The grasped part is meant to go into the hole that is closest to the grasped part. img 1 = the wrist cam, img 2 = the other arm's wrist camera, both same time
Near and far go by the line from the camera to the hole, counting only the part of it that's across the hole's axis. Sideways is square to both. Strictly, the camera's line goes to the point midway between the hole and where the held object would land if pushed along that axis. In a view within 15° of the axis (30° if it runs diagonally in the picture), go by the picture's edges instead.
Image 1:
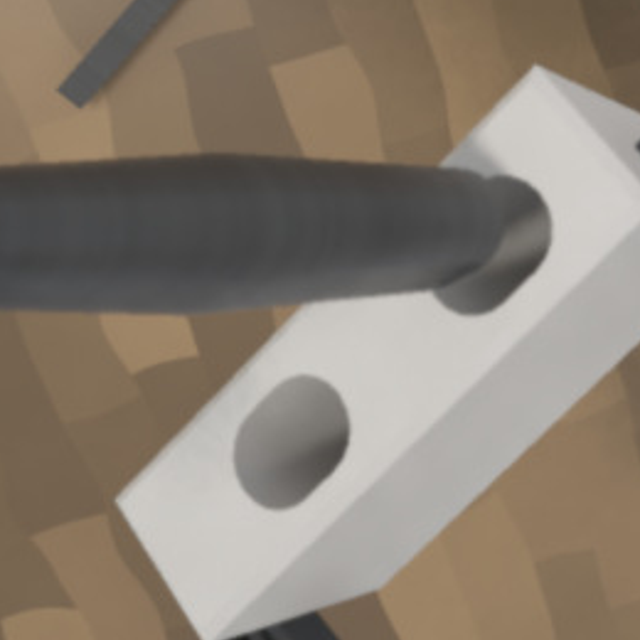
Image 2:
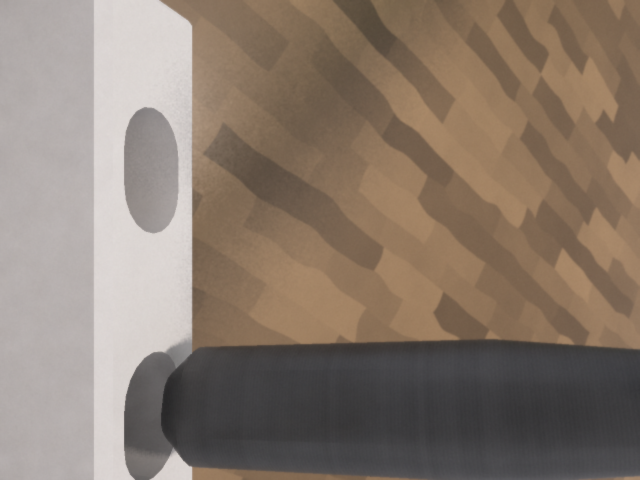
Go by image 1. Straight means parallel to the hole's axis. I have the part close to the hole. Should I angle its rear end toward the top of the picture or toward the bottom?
Top
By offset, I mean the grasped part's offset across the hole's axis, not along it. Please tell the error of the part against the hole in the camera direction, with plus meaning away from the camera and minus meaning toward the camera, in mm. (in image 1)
+2.6 mm
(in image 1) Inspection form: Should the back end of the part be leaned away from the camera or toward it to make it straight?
The back end should be leaned 1.8° toward the camera.
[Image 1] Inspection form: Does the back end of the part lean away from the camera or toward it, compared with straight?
The back end leans 1.8° away from the camera.
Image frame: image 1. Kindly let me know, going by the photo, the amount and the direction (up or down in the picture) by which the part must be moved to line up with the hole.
Down, 1.2 mm
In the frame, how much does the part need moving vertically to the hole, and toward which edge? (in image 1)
1.2 mm, toward the bottom edge
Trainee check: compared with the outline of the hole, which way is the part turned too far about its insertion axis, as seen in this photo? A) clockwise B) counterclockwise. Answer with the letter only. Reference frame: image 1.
A
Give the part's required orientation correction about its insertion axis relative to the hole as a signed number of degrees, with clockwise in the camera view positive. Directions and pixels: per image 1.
-18.2°
